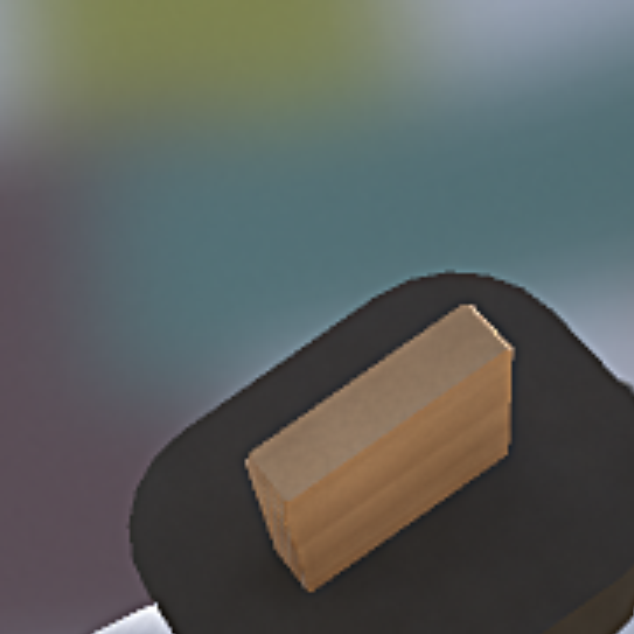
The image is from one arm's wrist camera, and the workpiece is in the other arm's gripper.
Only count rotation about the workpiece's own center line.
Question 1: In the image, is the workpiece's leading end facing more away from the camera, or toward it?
toward
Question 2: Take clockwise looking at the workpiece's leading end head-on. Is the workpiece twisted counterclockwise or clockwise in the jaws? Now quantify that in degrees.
counterclockwise, 5 degrees
